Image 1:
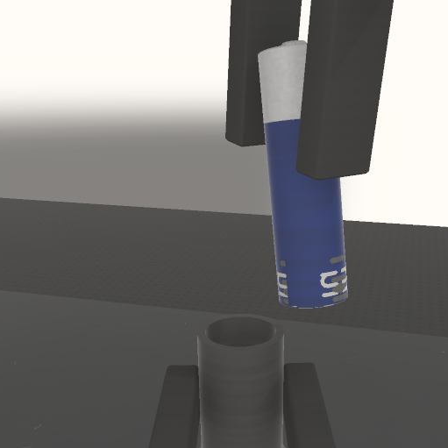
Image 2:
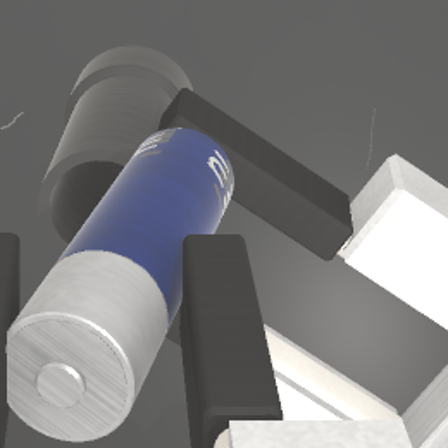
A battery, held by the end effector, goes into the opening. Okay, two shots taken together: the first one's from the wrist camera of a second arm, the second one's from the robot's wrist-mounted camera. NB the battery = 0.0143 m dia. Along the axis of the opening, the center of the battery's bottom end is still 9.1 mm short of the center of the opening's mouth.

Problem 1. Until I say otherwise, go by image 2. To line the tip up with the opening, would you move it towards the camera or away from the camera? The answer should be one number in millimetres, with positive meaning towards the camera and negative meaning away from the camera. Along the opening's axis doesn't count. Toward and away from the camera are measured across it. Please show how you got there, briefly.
Image 2: tip at [183, 175], opening at [102, 209]
Image 1: tip at [313, 299], opening at [240, 330]
Let g be the gap along the axis, d the offset away from image 2's camera, and s the offset to the right in image 2
s ≈ 10.0 mm
In image 2 it looks -7.4 mm out along the axis: 0.46 g + 0.89 d - 0.05 s = -7.4
In image 1 it looks 6.2 mm out along the axis: 0.91 g - 0.15 d - 0.39 s = 6.2
Solving: g = 9.0 mm, d = -12.4 mm
=> -12.4
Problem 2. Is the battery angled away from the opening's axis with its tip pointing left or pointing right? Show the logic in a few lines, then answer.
Tip at [183, 175]
50 mm back along its center line: [62, 380]
If it were straight, that would be at [146, 393]
The difference has a component of 84.8 px left
At about 10.35 px/mm, that's 84.8 / 10.35 = 8.2 mm
Its rear end leans asin(8.2 / 50) = 9° that way, so its tip points right
=> right
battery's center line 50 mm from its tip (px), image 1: [294, 49]
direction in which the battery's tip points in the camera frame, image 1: [0.09, 0.98, 0.18]
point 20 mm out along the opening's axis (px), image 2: [81, 277]
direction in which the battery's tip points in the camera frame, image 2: [0.23, -0.27, 0.93]
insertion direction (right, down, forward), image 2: [0.06, -0.29, 0.95]
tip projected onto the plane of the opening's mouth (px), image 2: [187, 149]
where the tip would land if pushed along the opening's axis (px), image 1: [312, 339]
